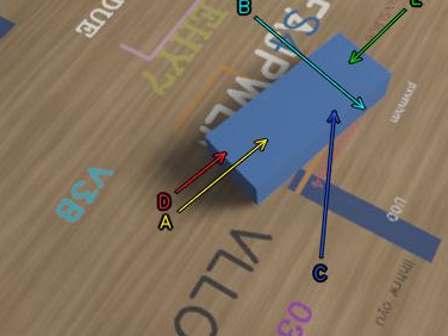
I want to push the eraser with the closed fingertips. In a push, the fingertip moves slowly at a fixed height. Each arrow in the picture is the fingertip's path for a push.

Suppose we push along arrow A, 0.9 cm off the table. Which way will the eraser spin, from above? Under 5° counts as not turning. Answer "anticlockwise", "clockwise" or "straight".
straight
